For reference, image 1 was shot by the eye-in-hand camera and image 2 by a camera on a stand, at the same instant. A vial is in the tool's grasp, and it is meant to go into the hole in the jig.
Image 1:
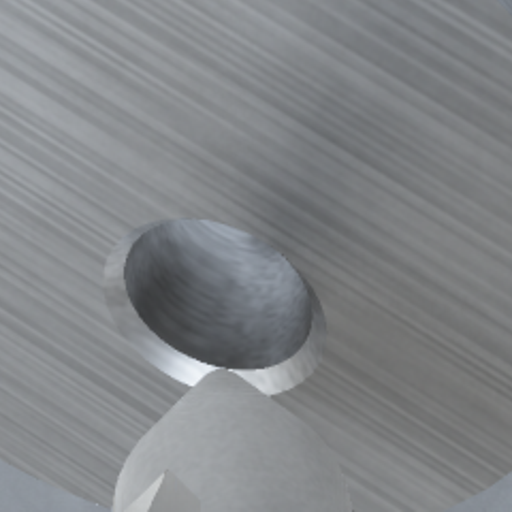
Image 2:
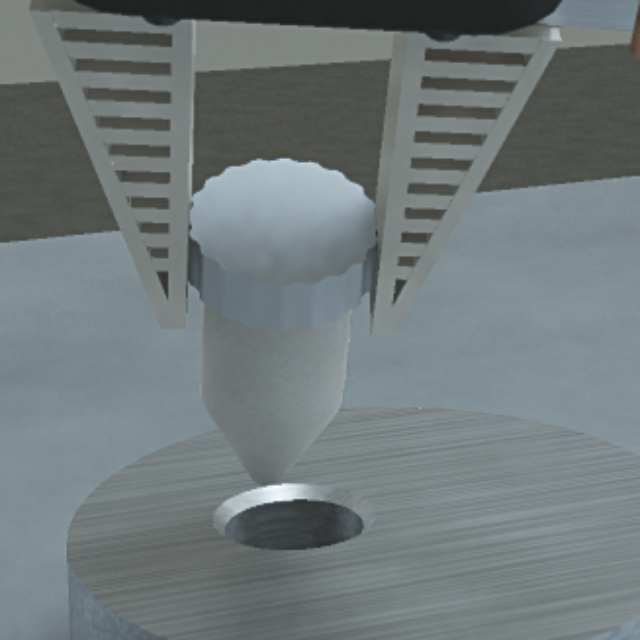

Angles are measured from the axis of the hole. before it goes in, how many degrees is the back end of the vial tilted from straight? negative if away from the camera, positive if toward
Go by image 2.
+27°
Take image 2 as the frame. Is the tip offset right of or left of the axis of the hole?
Left
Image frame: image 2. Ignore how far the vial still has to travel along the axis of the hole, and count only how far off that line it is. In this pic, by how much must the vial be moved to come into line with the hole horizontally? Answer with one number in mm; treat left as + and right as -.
-4 mm
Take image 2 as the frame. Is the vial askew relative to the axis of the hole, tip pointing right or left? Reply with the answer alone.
Left
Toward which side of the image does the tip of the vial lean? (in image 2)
Left
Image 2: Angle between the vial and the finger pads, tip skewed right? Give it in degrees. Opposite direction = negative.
0
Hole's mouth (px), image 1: (211, 310)
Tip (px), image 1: (221, 393)
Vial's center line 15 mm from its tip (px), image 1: (228, 481)
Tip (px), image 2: (266, 472)
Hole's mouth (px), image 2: (294, 515)
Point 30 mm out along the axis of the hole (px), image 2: (292, 343)
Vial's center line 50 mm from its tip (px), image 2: (282, 248)
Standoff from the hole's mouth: 8 mm
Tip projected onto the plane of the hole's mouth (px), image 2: (267, 516)
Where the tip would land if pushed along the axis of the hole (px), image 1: (237, 336)
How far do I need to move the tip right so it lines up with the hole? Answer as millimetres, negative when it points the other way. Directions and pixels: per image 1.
-4
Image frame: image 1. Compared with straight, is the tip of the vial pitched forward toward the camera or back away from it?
The tip is pitched back away from the camera.
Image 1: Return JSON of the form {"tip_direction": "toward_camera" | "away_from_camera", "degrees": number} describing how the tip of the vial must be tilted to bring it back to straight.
{"tip_direction": "toward_camera", "degrees": 25}
